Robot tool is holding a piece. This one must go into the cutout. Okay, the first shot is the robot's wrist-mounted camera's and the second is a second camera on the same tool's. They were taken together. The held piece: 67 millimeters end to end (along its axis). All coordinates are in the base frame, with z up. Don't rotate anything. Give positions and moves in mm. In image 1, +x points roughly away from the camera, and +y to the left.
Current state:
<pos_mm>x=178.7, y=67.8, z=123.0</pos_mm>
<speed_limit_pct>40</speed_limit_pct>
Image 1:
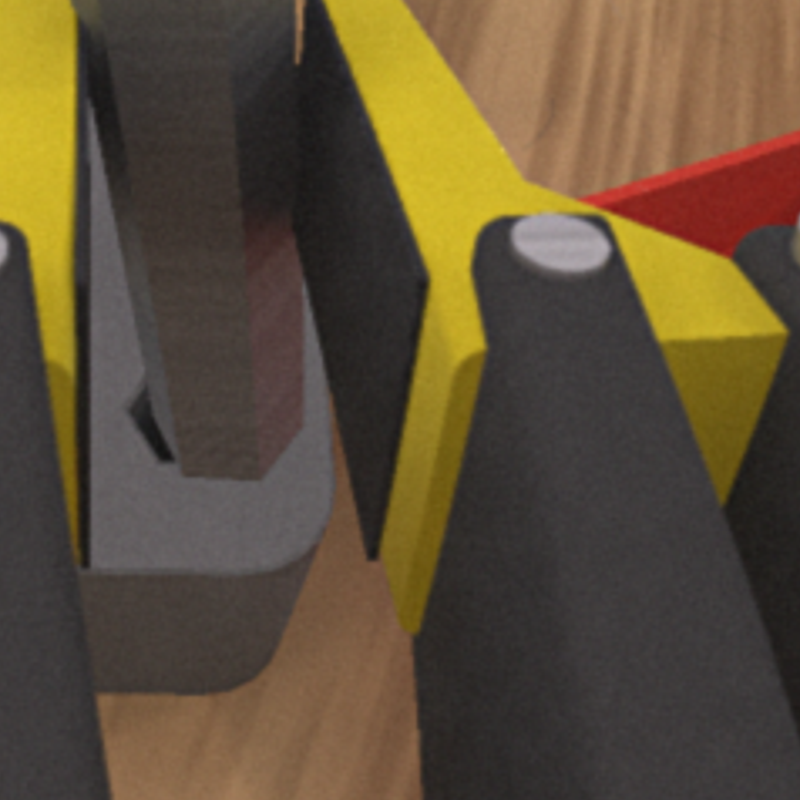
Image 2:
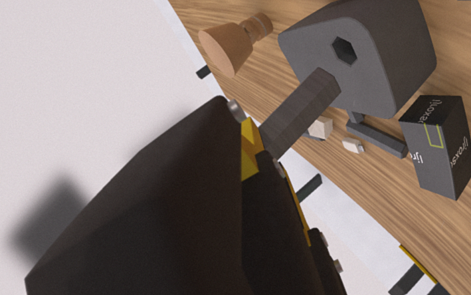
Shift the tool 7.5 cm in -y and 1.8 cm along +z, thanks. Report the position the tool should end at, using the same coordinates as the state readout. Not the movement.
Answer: x=178.7, y=-7.2, z=141.0
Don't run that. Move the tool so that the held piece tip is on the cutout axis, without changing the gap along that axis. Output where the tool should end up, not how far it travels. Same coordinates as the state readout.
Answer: x=196.2, y=69.8, z=123.0
